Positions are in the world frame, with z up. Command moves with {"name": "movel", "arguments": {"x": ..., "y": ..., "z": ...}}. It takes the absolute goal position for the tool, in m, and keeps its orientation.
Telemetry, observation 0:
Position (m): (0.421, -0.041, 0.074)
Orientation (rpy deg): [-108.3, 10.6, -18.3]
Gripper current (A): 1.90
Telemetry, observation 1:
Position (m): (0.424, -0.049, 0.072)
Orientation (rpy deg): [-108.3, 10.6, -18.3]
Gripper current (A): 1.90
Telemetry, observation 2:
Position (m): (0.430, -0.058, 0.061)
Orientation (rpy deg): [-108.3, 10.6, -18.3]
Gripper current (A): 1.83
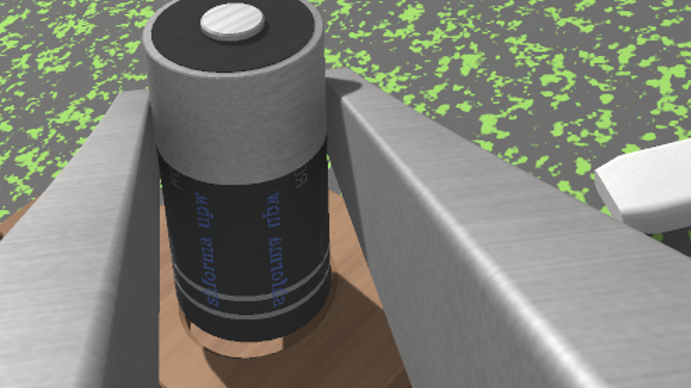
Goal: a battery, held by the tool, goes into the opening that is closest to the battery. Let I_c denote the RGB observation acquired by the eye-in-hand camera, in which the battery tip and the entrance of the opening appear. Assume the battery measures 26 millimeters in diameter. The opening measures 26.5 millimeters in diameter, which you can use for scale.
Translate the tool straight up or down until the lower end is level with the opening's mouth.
{"name": "movel", "arguments": {"x": 0.430, "y": -0.058, "z": 0.057}}

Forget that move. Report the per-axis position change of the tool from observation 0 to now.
(0.009, -0.017, -0.013)
